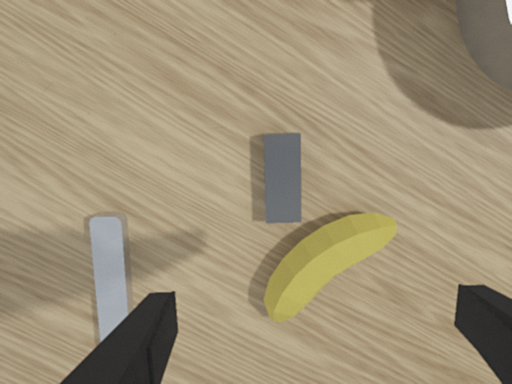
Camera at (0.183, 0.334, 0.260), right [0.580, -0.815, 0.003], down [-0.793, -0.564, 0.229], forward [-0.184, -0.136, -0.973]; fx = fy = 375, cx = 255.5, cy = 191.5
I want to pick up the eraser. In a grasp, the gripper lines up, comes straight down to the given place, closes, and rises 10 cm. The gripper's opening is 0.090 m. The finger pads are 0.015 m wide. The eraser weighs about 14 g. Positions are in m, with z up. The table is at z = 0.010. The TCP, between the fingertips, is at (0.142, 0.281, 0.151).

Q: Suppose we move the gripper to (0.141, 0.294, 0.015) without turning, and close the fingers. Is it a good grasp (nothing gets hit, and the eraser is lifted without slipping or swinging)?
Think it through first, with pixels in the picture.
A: Open fingertips: (200, 194) and (333, 191)
Their height above the table: 0.005 m
Way in: clear.
The fingers overlap it by 0.007 m from their tips.
Width at the pads: 0.024 m
Once gripped, the pads press on it head-on.
Weight: about 14 g
Center of mass: (282, 178), 0.010 m horizontally from the middle of where it's gripped
The pads can hold that.
Answer: Yes
